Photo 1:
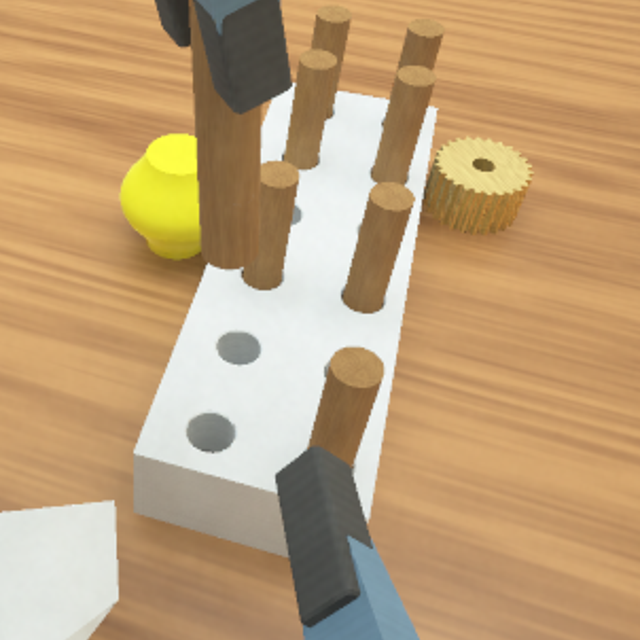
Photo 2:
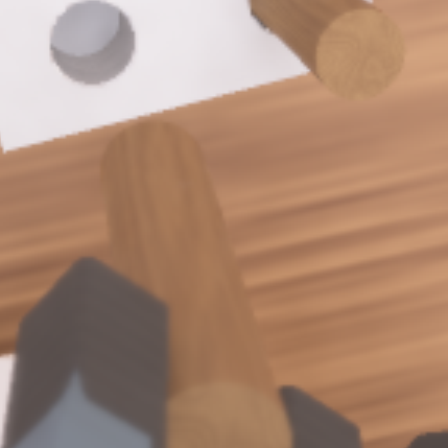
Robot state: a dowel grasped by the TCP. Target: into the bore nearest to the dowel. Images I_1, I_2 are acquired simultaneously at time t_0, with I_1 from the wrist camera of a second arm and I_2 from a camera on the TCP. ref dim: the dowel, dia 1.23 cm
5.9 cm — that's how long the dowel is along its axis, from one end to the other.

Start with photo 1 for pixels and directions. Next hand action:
Swing the dowel's tail end 5° to the right and 2° away from the viewer, pivoting on its tip. Move the dowel 1.1 mm toward the viewer. Then push it straight in.
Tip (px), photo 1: (229, 249)
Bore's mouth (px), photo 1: (210, 431)
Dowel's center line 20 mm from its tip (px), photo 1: (228, 176)
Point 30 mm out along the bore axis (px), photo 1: (218, 360)
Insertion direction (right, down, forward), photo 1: [0.00, 0.66, 0.75]
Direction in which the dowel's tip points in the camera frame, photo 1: [0.10, 0.64, 0.76]
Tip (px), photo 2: (153, 170)
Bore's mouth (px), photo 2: (93, 43)
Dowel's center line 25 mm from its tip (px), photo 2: (174, 265)
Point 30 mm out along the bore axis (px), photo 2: (118, 95)
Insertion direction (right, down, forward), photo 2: [-0.18, -0.41, 0.89]
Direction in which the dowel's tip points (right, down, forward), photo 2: [-0.11, -0.48, 0.87]
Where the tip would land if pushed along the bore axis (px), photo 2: (88, 37)
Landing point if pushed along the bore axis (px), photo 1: (210, 428)
